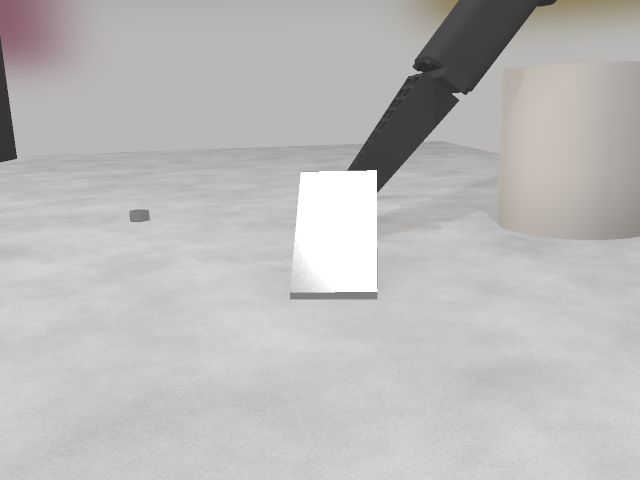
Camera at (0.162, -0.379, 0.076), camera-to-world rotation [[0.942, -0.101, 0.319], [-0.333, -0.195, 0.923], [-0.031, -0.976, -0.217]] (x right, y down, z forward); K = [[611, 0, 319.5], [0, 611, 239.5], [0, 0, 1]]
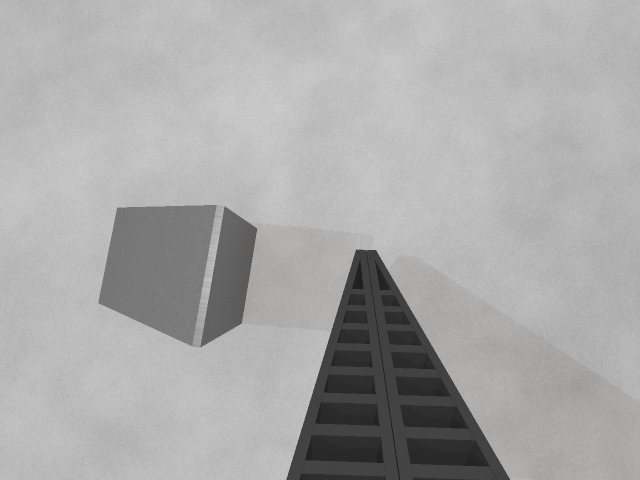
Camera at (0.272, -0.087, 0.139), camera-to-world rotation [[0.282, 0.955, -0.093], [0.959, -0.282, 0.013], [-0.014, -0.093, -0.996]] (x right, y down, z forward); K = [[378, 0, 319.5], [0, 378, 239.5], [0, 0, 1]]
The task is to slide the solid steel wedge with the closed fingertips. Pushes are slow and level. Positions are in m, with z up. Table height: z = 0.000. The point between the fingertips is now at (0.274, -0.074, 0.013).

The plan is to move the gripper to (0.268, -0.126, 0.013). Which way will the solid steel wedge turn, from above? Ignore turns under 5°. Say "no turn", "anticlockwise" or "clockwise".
clockwise

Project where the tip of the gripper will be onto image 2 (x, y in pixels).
(208, 295)

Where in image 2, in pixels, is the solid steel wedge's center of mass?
(184, 267)

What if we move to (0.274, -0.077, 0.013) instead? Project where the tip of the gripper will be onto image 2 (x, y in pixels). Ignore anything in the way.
(354, 272)

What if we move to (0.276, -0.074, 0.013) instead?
(365, 274)

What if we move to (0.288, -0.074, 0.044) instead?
(394, 322)

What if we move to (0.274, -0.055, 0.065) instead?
(485, 237)
